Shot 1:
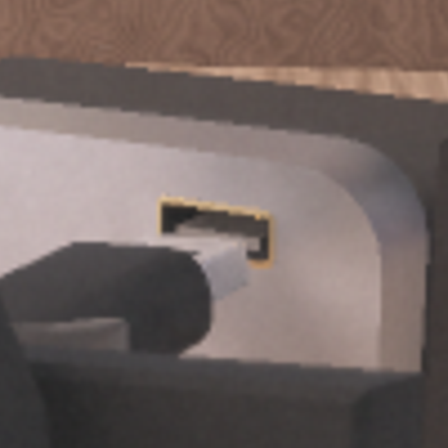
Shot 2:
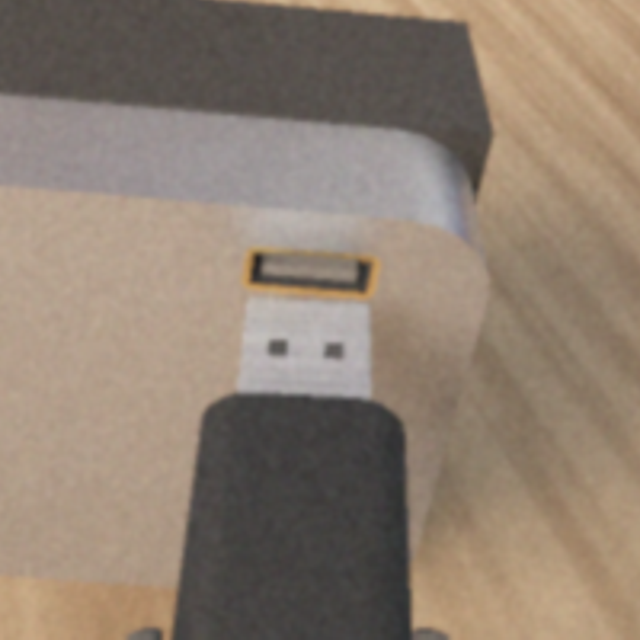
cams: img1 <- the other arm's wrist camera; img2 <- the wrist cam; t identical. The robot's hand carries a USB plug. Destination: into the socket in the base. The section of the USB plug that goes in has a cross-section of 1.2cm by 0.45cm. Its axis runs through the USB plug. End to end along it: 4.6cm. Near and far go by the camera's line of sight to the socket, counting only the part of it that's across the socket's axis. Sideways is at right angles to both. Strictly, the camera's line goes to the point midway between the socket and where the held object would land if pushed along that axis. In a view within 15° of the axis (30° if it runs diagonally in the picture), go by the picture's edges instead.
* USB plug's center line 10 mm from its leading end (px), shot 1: (144, 286)
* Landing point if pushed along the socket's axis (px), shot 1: (213, 249)
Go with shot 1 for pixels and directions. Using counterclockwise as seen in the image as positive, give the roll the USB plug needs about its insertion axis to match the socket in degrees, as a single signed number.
-6.3
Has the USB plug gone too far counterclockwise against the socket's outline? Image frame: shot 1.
Yes
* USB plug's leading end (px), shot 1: (197, 257)
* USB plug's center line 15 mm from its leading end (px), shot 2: (301, 459)
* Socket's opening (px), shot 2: (310, 272)
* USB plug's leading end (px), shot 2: (308, 314)
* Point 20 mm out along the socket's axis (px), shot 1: (116, 284)
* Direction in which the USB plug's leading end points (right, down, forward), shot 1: [0.56, -0.29, 0.77]
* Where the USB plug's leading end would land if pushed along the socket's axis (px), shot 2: (307, 285)
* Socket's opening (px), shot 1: (214, 232)
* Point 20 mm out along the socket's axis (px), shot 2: (314, 459)
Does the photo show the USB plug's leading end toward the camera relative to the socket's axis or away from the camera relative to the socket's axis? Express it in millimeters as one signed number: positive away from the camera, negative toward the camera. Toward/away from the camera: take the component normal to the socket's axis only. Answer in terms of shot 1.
+1.1
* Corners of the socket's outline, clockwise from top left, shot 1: (162, 201), (269, 217), (268, 263), (162, 246)
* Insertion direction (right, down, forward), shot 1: [0.52, -0.27, 0.81]
